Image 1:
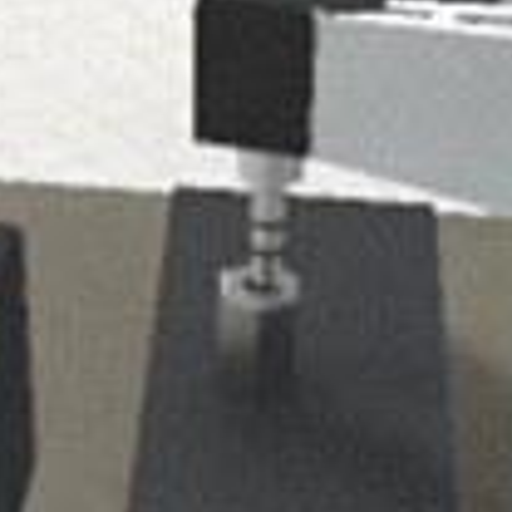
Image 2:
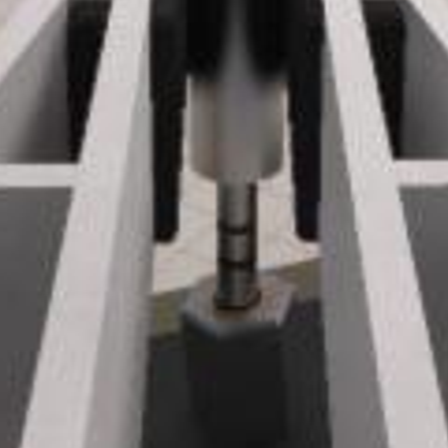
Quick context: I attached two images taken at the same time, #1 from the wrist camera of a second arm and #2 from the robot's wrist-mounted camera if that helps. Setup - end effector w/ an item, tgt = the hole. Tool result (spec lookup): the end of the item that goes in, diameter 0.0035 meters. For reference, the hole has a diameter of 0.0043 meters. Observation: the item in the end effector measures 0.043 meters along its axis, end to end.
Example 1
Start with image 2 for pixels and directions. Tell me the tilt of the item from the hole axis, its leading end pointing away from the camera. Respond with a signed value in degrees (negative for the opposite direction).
-3
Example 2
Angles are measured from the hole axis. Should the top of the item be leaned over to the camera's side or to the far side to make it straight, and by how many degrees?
To the camera's side, 3 degrees.
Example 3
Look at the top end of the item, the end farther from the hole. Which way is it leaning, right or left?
Right
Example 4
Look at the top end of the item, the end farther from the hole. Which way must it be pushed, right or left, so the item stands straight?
Left
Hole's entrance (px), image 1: (260, 284)
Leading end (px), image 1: (266, 283)
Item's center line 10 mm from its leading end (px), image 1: (269, 206)
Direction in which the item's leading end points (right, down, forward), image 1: [-0.07, 0.88, 0.47]
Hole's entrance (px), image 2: (237, 297)
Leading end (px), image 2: (236, 300)
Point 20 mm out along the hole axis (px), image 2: (217, 101)
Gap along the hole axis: 0.3 mm
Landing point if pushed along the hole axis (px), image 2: (236, 302)
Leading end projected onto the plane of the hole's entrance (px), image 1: (266, 285)
